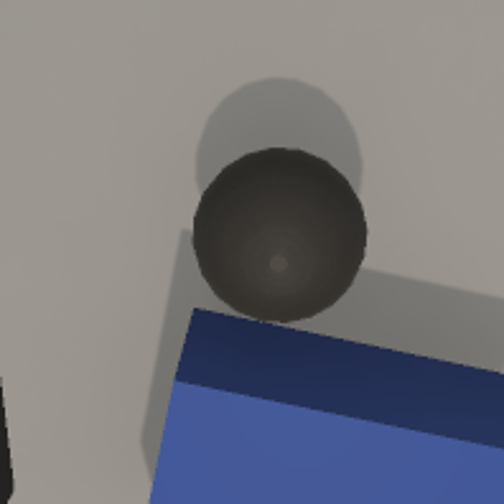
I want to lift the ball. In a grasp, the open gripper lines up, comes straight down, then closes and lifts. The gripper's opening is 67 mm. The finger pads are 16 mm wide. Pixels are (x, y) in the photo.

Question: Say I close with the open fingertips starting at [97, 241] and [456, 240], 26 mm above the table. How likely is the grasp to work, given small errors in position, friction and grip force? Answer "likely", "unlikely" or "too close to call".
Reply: too close to call
